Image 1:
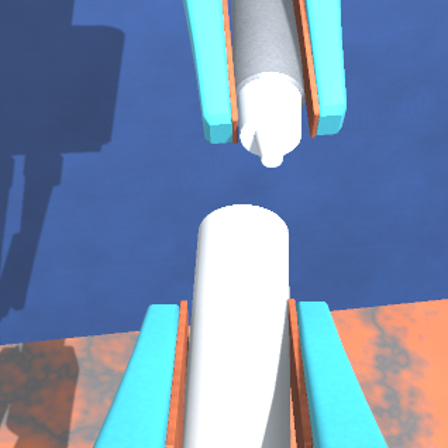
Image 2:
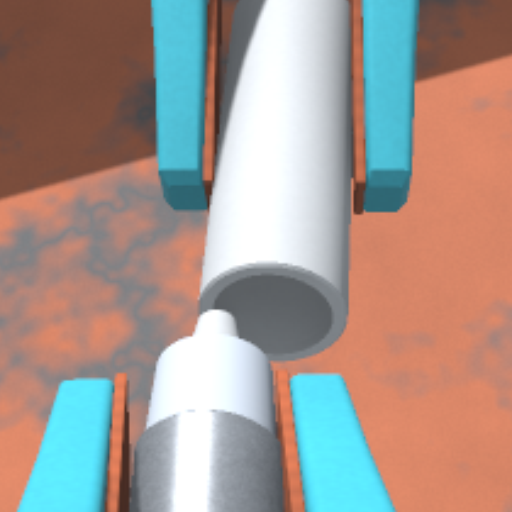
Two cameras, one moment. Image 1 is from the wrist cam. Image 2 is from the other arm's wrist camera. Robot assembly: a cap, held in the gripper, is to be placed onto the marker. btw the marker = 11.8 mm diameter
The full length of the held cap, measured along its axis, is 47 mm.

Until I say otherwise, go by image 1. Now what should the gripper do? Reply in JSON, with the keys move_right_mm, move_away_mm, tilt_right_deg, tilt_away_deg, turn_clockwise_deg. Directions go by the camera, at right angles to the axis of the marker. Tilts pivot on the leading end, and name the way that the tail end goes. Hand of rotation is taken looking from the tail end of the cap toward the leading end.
{"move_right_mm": 5.3, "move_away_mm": -8.6, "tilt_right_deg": 2, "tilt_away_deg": 0, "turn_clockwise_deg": 0}
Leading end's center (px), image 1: (243, 233)
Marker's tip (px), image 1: (272, 160)
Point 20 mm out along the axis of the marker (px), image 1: (277, 255)
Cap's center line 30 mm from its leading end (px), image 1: (237, 396)
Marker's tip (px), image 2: (217, 322)
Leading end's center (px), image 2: (272, 315)
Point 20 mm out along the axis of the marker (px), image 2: (224, 172)
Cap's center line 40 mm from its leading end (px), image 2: (291, 59)
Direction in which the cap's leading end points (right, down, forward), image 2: [-0.09, 0.63, -0.77]
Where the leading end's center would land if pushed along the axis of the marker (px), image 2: (271, 382)
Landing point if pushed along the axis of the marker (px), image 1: (242, 195)
